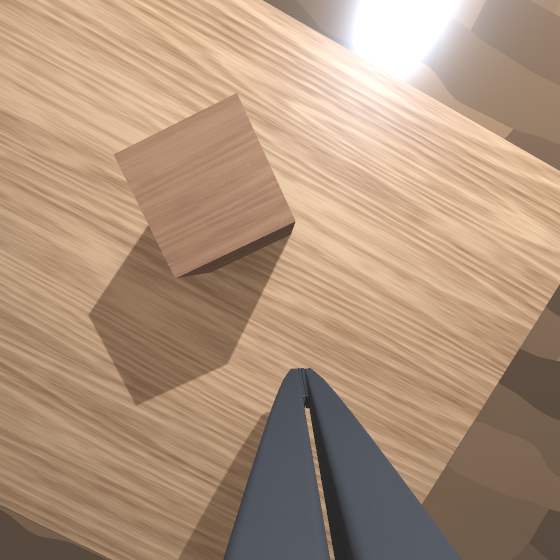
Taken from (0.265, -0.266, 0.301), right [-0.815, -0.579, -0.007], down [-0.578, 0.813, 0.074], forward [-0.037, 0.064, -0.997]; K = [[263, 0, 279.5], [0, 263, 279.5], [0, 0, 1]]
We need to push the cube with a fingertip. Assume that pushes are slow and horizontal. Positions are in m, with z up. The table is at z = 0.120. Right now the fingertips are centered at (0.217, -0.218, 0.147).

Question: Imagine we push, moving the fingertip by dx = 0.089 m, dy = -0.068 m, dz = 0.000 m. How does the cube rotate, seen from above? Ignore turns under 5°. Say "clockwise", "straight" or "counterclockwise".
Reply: counterclockwise

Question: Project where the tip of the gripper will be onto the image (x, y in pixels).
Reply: (243, 191)

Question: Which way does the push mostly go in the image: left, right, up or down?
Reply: up

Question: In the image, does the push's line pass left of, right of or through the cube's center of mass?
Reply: Right of it

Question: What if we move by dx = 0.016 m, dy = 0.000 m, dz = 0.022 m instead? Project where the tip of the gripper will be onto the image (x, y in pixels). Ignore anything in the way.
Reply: (278, 373)

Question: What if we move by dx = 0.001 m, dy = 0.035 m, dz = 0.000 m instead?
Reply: (266, 417)

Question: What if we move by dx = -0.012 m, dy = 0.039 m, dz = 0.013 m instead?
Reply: (279, 449)
